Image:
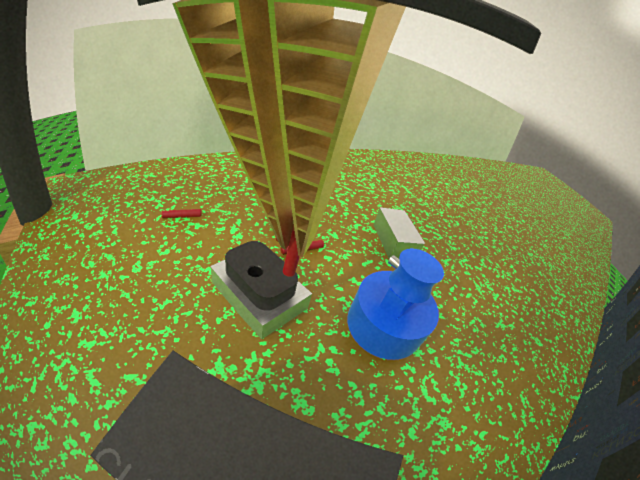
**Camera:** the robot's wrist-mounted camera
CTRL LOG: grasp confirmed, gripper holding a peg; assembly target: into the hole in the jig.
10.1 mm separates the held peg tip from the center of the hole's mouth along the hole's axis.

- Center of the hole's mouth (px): (255, 271)
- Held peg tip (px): (288, 273)
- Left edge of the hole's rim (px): (247, 270)
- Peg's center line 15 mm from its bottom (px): (293, 254)
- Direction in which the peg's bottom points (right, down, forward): [-0.25, 0.78, 0.57]
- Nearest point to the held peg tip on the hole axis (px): (255, 259)
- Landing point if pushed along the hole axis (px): (286, 284)
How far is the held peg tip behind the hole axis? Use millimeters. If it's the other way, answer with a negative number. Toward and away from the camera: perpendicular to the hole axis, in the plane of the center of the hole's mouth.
-8.1
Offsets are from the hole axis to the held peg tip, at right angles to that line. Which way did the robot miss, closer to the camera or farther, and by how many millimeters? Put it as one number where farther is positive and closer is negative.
-8.1 mm
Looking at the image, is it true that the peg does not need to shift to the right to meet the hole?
Yes
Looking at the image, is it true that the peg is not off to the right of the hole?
No
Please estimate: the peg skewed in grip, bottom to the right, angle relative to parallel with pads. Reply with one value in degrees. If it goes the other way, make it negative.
-2
